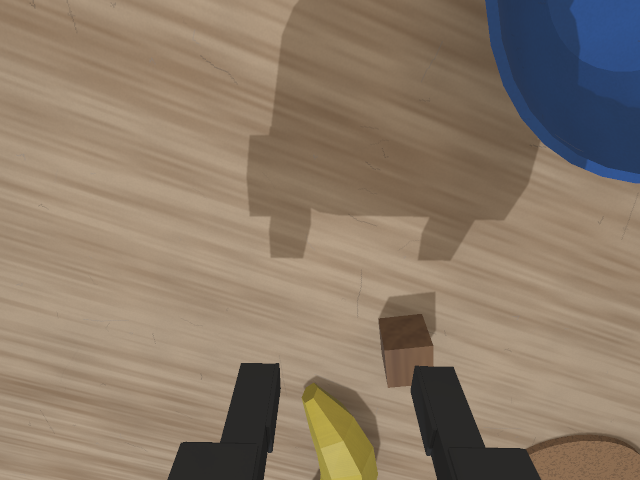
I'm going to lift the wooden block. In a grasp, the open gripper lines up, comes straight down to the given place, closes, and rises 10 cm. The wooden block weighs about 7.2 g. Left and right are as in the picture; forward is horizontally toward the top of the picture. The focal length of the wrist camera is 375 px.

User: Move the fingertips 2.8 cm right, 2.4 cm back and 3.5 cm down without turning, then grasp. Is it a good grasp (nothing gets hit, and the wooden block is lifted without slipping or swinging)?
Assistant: Yes.
